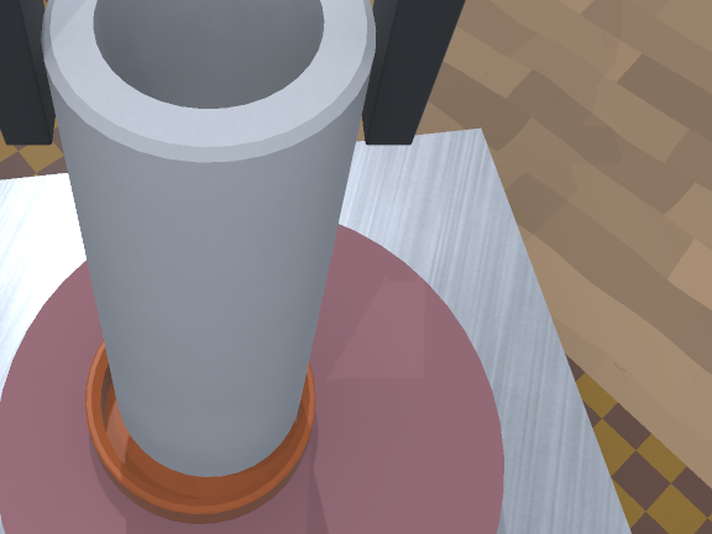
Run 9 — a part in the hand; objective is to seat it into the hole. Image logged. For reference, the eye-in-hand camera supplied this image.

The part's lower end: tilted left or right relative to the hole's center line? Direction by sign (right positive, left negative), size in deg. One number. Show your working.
Lower end at (208, 380)
50 mm back along its center line: (208, 273)
If it were straight, that would be at (208, 274)
The difference has a component of 0.0 px right
At about 5.77 px/mm, that's 0.0 / 5.77 = 0.0 mm
Its rear end leans asin(0.0 / 50) = 0° that way
Final answer: 0
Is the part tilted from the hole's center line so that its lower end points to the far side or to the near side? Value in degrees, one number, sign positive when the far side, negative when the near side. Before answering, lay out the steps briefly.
If it were straight, the part would be seen about 21° from end-on
It's seen about 21° from end-on
Its rear end leans 21 - 21 = 0°
Final answer: 0
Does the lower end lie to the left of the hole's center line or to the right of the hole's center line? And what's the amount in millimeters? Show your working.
Lower end at (208, 380), hole at (200, 391)
Gap along the axis ≈ 6.1 mm
Pushed straight in, it lands at (208, 391)
Its miss has a component of 8.1 px right
Scale that way ≈ 4.55 px/mm
Offset = 8.1 / 4.55 = 1.8 mm
Final answer: Right, 1.8 mm
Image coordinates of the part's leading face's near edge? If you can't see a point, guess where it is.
(209, 476)
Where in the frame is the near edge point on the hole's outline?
(201, 496)
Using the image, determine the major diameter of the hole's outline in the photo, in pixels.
201 px
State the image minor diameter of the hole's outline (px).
196 px
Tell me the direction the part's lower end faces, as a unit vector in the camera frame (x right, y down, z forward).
[0.00, 0.61, 0.79]
